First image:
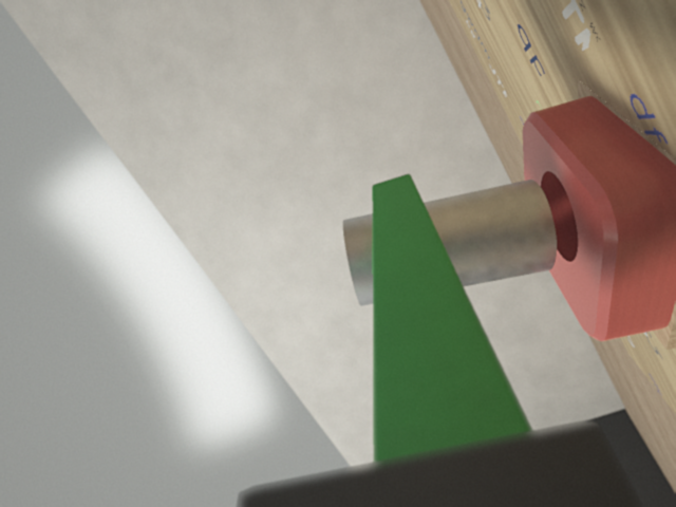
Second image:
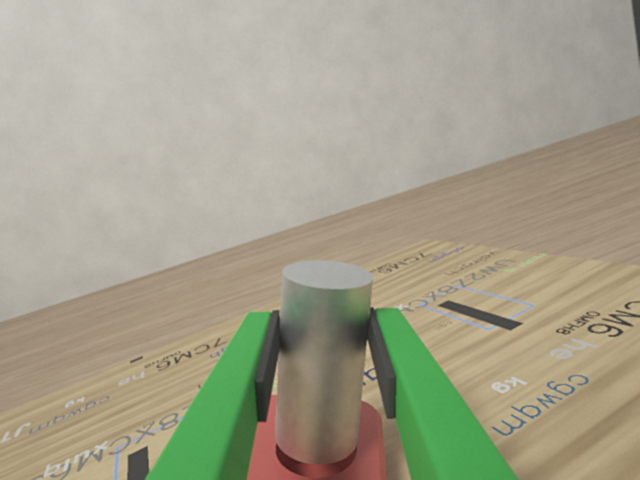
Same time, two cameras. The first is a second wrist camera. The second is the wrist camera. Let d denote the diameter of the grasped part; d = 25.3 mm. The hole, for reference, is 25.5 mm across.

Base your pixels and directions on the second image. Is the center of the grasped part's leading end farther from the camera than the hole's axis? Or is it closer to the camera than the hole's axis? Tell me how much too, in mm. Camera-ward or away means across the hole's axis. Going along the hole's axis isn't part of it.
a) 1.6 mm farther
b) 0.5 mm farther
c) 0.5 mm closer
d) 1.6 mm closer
d

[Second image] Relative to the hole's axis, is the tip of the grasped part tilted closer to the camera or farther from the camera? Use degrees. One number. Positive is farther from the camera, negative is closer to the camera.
0

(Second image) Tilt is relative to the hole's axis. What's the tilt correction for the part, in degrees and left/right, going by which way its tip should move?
3° right

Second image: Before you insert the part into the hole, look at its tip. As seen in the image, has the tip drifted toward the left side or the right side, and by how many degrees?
The left side, 3 degrees
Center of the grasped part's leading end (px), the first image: (538, 225)
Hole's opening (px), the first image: (557, 216)
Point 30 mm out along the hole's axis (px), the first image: (448, 243)
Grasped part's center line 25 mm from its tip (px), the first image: (446, 243)
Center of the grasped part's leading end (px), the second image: (316, 434)
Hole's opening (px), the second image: (316, 446)
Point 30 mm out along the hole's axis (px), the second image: (316, 359)
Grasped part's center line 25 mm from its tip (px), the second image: (321, 360)
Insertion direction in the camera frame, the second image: [-0.01, 0.97, 0.23]
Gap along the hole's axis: 5.8 mm
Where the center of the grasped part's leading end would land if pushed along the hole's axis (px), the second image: (316, 450)
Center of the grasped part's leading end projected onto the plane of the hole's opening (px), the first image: (560, 219)

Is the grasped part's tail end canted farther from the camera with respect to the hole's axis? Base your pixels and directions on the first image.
No

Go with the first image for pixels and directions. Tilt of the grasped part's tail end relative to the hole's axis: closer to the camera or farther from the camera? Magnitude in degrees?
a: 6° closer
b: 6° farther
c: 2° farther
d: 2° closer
d
